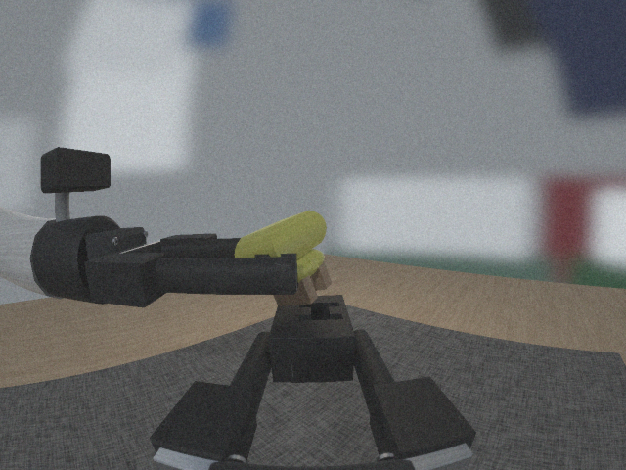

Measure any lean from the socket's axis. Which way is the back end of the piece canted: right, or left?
It's canted left.
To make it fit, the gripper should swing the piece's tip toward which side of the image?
Left
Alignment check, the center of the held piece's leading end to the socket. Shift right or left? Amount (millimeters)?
Right, 8.3 mm
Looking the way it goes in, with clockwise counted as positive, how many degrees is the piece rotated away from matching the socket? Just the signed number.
+32
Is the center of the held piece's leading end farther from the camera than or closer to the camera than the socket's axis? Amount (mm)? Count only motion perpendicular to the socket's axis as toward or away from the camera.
Farther, 0.3 mm
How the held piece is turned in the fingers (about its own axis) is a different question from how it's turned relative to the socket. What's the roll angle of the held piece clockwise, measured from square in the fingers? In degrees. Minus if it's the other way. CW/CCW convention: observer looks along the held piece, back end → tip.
32
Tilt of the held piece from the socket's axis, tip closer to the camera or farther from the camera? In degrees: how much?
Closer, 1°
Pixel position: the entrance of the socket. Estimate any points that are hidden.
[320, 310]
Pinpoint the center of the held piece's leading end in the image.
[305, 295]
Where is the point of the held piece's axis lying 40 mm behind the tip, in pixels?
[279, 231]
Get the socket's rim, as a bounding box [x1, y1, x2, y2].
[298, 302, 342, 320]
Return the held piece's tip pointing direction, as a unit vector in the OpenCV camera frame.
[0.35, 0.93, 0.12]
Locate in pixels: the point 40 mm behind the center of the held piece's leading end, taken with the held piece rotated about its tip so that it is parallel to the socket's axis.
[303, 226]
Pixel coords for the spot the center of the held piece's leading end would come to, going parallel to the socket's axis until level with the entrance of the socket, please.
[306, 310]
